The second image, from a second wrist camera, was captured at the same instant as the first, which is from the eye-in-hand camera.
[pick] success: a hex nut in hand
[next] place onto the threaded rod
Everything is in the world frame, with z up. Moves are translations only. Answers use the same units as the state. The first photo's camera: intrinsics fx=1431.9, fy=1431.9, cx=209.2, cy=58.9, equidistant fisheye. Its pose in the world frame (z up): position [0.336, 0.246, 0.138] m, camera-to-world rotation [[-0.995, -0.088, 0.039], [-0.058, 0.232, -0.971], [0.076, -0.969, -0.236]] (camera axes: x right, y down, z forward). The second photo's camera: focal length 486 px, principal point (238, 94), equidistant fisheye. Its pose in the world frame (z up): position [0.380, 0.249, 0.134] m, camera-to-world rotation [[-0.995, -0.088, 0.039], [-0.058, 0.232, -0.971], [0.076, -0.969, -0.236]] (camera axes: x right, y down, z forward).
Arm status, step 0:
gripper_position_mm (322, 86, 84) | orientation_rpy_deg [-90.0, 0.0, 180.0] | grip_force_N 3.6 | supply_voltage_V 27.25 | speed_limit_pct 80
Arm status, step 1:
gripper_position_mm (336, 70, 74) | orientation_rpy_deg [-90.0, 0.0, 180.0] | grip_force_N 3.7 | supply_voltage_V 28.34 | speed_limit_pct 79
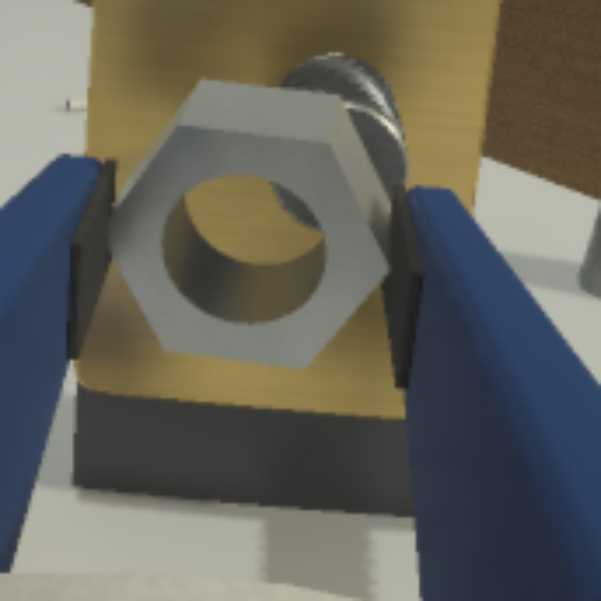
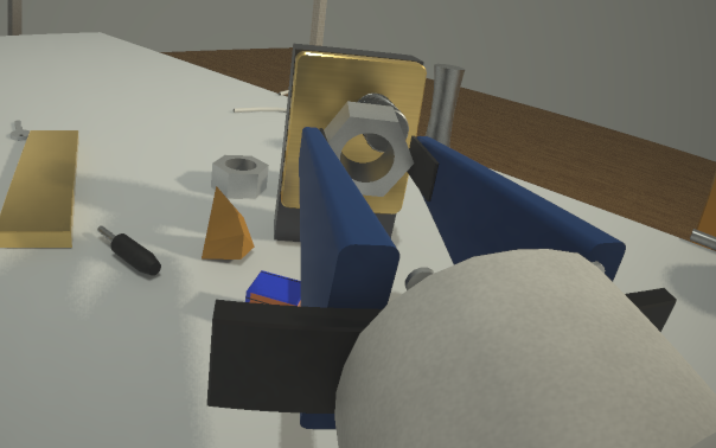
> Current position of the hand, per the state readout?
(336, 70, 74)

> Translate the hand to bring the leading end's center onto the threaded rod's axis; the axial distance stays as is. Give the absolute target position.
(325, 70, 77)

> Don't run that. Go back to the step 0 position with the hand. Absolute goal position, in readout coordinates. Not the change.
(322, 86, 84)
